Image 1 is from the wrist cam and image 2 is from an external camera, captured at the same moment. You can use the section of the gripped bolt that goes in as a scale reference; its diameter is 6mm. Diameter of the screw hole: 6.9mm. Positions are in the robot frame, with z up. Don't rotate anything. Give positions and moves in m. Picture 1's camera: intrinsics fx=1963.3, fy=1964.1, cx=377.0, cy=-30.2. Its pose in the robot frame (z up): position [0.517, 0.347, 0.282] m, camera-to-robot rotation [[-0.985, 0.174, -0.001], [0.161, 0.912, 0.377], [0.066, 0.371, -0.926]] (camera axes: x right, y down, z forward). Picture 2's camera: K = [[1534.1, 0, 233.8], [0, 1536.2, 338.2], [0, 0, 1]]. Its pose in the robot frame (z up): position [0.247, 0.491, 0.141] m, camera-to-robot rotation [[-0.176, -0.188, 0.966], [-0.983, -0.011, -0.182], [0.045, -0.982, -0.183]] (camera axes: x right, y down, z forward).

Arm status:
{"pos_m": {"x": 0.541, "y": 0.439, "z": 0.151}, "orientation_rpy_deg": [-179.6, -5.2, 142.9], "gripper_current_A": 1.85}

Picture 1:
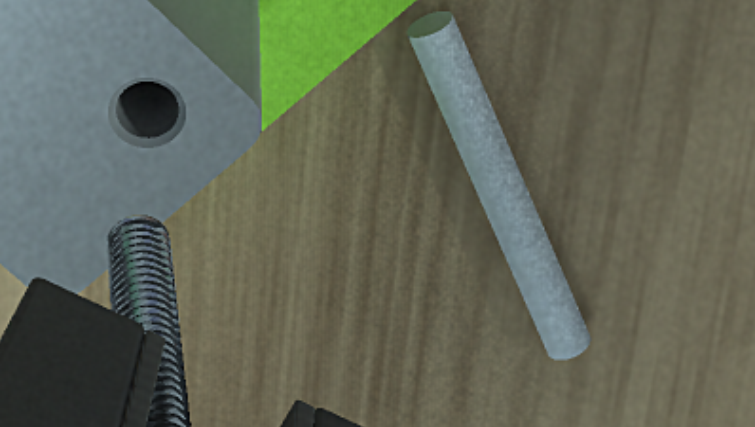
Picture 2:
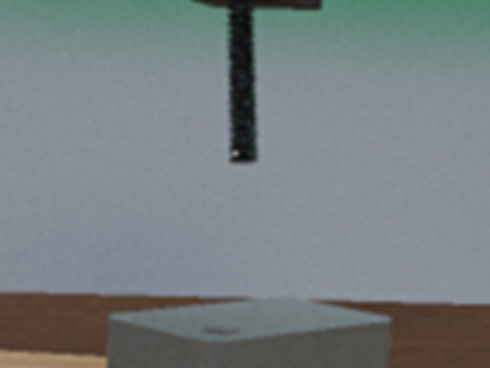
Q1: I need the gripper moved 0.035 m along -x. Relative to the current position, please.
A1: {"x": -0.035, "y": 0.000, "z": 0.000}
